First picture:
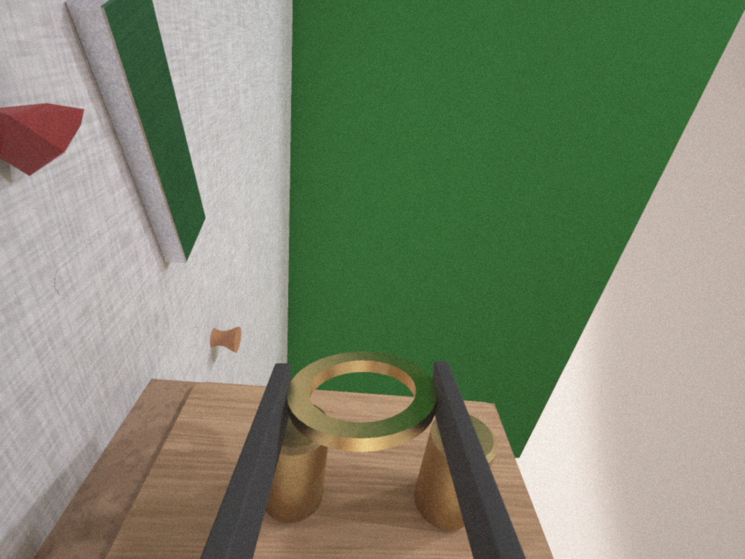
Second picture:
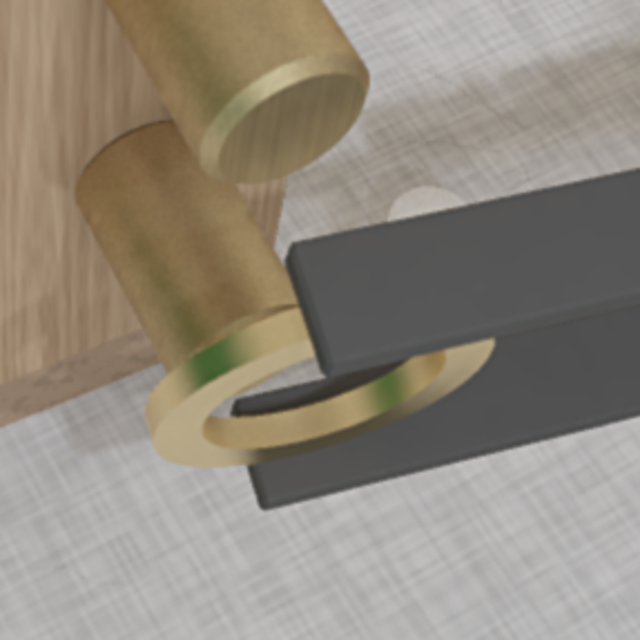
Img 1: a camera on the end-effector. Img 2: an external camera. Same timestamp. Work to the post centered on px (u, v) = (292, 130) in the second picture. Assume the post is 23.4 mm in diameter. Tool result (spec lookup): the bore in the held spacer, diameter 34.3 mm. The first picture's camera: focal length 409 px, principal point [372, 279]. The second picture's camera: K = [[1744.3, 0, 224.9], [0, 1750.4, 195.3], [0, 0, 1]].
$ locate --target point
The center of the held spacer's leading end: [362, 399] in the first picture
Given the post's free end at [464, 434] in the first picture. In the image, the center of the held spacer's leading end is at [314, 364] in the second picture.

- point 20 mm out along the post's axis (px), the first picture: [478, 391]
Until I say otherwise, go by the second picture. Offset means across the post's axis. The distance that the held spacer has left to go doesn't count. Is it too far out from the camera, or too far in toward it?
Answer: Too far out from the camera, 35.1 mm.
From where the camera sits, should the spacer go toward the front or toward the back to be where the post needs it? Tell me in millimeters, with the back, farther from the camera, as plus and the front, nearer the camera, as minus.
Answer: -35.1 mm
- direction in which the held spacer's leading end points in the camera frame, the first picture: [0.00, 0.95, 0.32]
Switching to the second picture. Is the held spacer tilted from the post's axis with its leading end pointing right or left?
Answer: right
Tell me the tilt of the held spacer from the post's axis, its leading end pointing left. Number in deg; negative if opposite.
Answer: -11.4
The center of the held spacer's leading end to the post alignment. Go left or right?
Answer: right
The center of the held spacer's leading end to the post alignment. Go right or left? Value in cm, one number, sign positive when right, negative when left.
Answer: 1.29
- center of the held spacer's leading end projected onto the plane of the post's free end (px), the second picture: [268, 286]
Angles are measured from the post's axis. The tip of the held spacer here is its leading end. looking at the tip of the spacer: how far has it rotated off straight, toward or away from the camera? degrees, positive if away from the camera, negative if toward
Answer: -2.4°
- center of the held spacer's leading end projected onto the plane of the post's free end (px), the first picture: [358, 428]
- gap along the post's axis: 1.34 cm
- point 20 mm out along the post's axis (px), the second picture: [373, 260]
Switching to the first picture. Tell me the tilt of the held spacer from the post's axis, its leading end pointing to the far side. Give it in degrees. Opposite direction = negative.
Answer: -7.5
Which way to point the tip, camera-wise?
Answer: Away from the camera.
